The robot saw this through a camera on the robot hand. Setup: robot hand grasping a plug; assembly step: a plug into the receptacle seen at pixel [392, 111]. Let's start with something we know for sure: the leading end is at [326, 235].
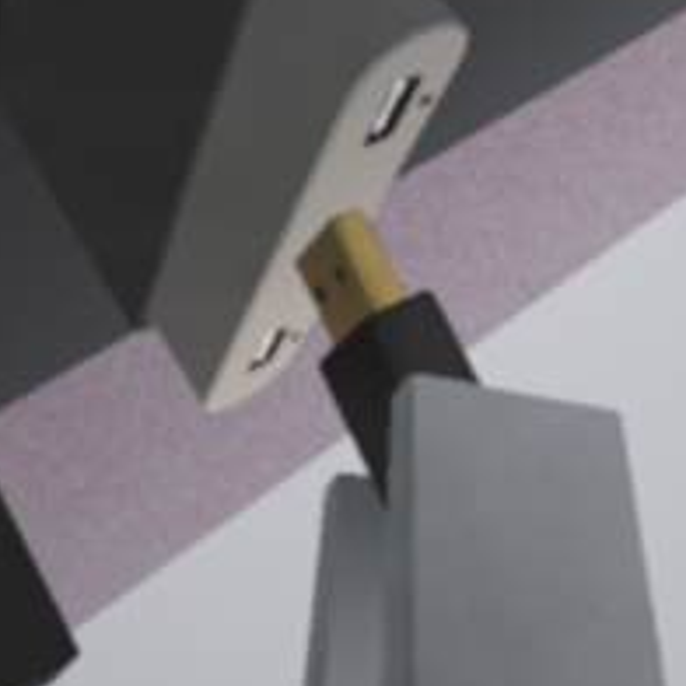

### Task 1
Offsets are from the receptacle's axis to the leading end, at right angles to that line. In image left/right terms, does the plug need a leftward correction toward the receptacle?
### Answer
No

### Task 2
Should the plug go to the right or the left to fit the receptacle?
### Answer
It should go to the right.

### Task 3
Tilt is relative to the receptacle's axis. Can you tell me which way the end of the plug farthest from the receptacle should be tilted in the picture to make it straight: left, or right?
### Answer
Right

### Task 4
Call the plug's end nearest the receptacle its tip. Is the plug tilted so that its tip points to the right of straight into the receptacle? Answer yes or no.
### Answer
yes

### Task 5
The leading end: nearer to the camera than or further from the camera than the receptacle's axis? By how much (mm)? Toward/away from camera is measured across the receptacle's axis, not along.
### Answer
10 mm nearer

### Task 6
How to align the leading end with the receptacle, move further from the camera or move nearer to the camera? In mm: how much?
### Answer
10 mm further

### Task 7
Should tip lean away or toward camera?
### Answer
away

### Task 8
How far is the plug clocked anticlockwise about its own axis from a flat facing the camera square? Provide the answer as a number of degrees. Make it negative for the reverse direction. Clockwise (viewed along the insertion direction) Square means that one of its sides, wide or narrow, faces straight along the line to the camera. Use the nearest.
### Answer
-29.8
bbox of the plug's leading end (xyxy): [289, 204, 365, 264]
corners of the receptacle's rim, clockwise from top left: [394, 83], [426, 71], [391, 137], [360, 149]
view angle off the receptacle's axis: 67.9°
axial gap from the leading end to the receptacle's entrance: 11 mm
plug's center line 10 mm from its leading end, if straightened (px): [379, 309]
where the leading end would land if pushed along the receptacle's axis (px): [273, 159]
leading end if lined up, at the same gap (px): [445, 178]
